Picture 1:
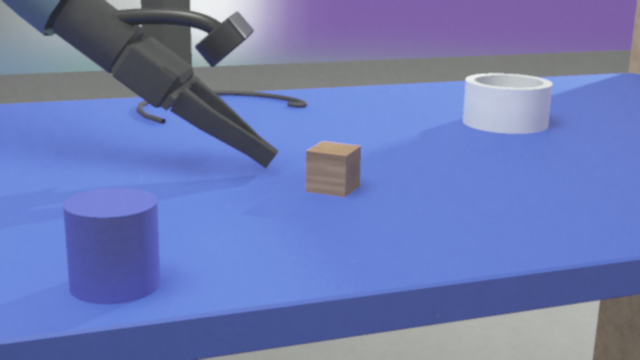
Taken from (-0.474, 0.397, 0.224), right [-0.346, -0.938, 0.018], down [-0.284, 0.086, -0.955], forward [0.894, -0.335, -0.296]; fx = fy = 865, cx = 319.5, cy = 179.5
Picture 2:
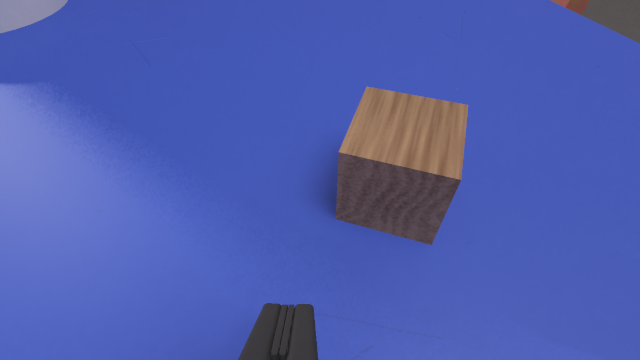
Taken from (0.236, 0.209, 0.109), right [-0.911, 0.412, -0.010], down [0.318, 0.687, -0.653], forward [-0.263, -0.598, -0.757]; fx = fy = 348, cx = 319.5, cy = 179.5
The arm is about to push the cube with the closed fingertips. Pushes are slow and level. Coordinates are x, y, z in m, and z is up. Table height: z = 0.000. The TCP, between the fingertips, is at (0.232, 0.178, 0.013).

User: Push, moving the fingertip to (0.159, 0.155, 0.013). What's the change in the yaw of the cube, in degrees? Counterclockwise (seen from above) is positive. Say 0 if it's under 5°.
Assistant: 47

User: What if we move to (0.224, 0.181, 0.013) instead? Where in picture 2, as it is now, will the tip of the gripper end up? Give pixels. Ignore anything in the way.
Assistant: (322, 331)

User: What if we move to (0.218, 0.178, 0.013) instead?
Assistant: (337, 310)
